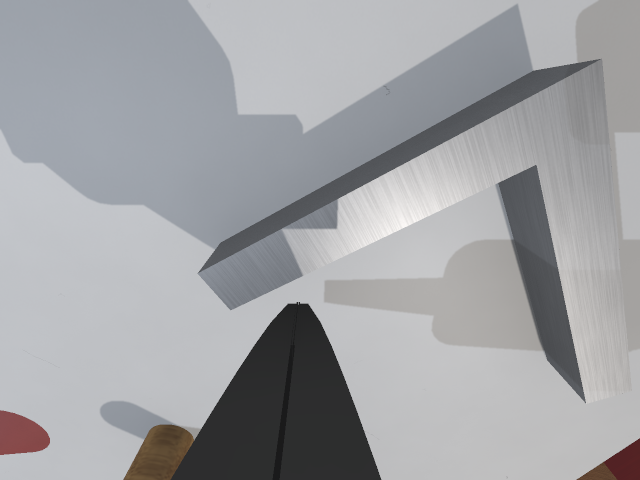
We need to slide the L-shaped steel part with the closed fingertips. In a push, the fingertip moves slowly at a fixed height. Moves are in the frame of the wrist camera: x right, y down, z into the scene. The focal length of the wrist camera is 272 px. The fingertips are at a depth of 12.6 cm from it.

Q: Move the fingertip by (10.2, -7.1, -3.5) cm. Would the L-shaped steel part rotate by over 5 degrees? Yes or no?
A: Yes

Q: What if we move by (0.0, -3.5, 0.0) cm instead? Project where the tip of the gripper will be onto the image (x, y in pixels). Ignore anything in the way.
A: (298, 238)

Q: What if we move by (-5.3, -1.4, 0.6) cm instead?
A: (190, 281)

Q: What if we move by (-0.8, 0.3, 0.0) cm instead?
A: (282, 320)
